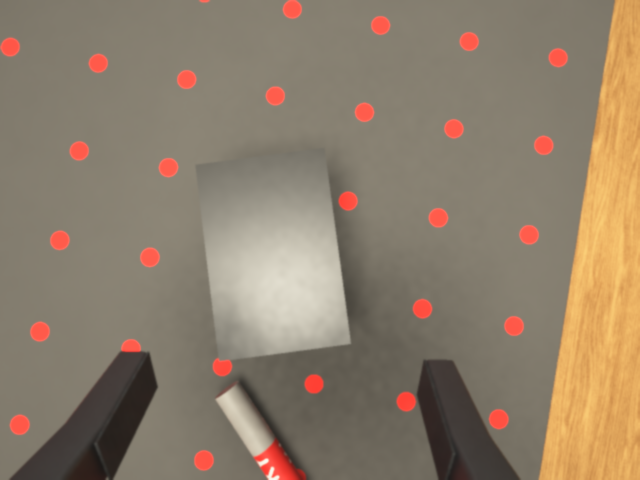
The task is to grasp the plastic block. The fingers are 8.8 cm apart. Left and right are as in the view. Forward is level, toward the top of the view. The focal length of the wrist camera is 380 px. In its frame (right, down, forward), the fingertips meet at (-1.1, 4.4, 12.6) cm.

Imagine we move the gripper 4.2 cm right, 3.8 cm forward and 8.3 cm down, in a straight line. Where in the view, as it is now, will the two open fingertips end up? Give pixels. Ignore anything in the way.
(296, 255) and (455, 260)

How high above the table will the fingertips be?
2.9 cm

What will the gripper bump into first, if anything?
The plastic block

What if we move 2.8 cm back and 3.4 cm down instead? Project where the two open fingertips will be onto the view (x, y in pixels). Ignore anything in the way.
(188, 412) and (399, 418)

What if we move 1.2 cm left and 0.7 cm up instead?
(106, 378) and (388, 386)

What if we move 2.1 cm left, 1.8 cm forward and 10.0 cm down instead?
(192, 288) and (339, 292)

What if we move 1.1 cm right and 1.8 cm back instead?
(187, 424) and (455, 432)

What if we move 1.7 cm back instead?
(152, 423) and (420, 431)

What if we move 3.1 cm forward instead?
(155, 275) and (418, 282)
